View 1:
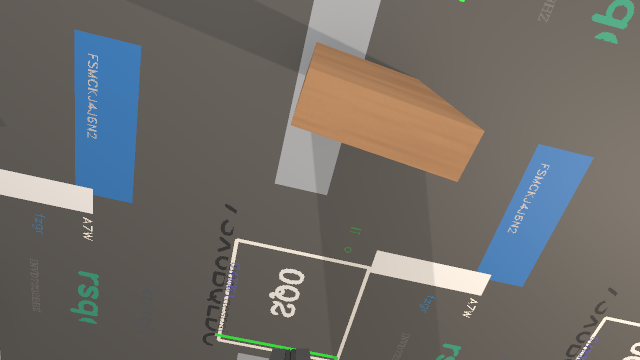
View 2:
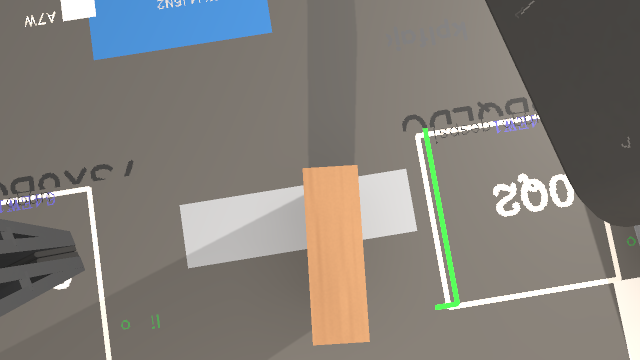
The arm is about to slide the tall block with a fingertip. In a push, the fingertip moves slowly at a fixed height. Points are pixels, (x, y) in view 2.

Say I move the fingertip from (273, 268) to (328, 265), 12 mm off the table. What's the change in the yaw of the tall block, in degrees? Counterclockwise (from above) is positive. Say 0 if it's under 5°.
25
